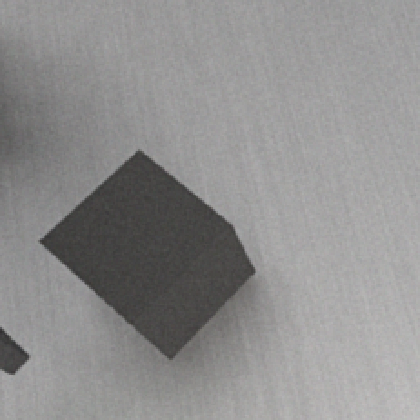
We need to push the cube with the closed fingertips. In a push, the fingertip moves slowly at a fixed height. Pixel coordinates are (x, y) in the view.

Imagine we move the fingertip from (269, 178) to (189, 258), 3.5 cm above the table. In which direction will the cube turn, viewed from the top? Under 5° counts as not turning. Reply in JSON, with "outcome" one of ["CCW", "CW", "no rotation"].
{"outcome": "CW"}
